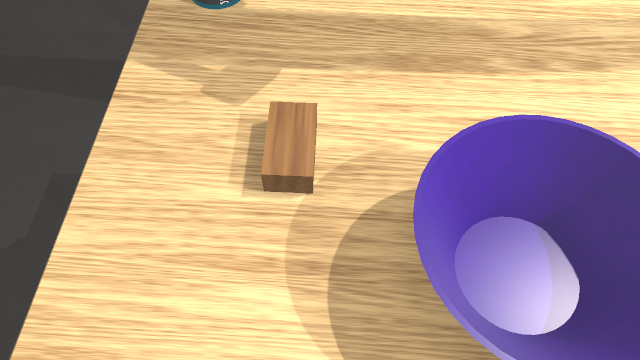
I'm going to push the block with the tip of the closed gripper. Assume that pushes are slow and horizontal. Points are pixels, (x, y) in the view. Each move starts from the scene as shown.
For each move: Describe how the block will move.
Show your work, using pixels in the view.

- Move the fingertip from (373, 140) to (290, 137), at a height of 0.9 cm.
Center of mass: (291, 146)
Looking along the push, its line passes 1.0 cm right of the center of mass.
Pushing on the right turns it counterclockwise.
Answer: It slides, and turns counterclockwise by about 40° (seen from above).

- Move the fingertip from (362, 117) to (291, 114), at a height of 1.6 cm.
Center of mass: (291, 146)
Looking along the push, its line passes 2.5 cm right of the center of mass.
Pushing on the right turns it counterclockwise.
Answer: It slides, and turns counterclockwise by about 35° (seen from above).

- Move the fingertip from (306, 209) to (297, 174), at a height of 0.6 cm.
Center of mass: (291, 146)
The line of the push goes through the center of mass.
That leaves almost no lever to turn it.
Answer: It slides along with almost no turn.

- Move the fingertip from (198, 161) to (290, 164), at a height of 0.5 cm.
Center of mass: (291, 146)
Looking along the push, its line passes 1.2 cm right of the center of mass.
Pushing on the right turns it counterclockwise.
Answer: It slides, and turns counterclockwise by about 35° (seen from above).

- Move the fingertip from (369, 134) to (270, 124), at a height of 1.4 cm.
Center of mass: (291, 146)
Looking along the push, its line passes 1.6 cm right of the center of mass.
Pushing on the right turns it counterclockwise.
Answer: It slides, and turns counterclockwise by about 60° (seen from above).
